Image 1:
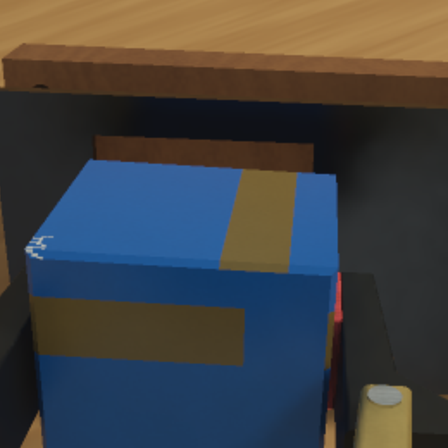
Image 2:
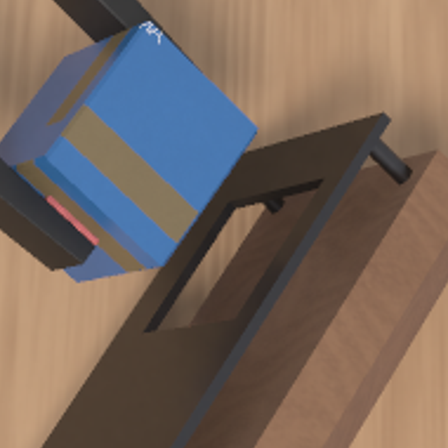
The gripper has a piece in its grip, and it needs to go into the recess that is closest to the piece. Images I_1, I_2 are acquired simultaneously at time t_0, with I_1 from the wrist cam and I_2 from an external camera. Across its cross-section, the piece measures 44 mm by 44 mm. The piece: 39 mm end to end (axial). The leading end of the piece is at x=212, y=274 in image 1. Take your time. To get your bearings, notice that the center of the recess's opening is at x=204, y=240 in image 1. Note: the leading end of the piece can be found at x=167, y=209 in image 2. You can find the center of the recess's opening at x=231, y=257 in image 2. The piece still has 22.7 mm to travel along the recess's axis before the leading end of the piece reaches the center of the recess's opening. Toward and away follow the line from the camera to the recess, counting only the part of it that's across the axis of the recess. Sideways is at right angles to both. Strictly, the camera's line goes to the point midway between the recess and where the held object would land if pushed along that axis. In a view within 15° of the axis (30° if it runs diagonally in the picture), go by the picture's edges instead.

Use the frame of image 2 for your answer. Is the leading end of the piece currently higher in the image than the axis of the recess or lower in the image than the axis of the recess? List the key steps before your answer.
Leading end at x=167, y=209, recess at x=231, y=257
Gap along the axis ≈ 22.7 mm
Pushed straight in, it lands at x=230, y=267
Its miss has a component of 8.2 px down in the image
Scale that way ≈ 3.96 px/mm
Offset = 8.2 / 3.96 = 2.1 mm
Final answer: Lower
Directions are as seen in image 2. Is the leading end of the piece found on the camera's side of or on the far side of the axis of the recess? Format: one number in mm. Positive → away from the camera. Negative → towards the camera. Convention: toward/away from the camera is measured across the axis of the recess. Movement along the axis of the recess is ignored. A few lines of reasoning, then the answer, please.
Image 2: leading end at x=167, y=209, recess at x=231, y=257
Image 1: leading end at x=212, y=274, recess at x=204, y=240
Let g be the gap along the axis, d the offset away from image 2's camera, and s the offset downward in image 2
s ≈ 2.1 mm
In image 2 it looks 19.6 mm out along the axis: 0.94 g + 0.35 d = 19.6
In image 1 it looks 5.9 mm out along the axis: 0.42 g + 0.88 d + 0.2 s = 5.9
Solving: g = 22.5 mm, d = -4.5 mm
Final answer: -4.5
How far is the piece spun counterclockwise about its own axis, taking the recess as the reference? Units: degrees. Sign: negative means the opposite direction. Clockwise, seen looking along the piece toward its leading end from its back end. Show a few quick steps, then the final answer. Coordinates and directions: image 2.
Across its leading end, its midline runs from x=121, y=274 to x=212, y=147
Matched to the recess, that would run from x=122, y=274 to x=211, y=147
So it's rolled about 1° clockwise
Final answer: -1
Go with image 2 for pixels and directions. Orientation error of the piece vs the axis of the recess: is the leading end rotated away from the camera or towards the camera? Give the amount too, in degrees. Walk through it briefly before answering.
If it were straight, the piece would be seen about 72° from end-on
It's seen about 72° from end-on
Its back end leans 72 - 72 = 0°
Final answer: 0°
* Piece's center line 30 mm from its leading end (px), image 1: x=190, y=359
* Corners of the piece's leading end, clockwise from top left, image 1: x=96, y=163, x=330, y=177, x=316, y=374, x=106, y=362
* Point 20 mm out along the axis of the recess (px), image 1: x=194, y=282
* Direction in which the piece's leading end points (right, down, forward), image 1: [0.00, -0.43, 0.90]
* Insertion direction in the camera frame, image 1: [-0.02, -0.43, 0.90]
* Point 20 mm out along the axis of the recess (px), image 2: x=176, y=206
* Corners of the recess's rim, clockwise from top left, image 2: x=228, y=202, x=325, y=177, x=234, y=319, x=142, y=333
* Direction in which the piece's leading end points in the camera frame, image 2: [0.70, 0.63, 0.35]
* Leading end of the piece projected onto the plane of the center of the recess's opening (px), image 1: x=223, y=227
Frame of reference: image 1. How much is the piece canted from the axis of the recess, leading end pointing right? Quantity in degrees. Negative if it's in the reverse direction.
1
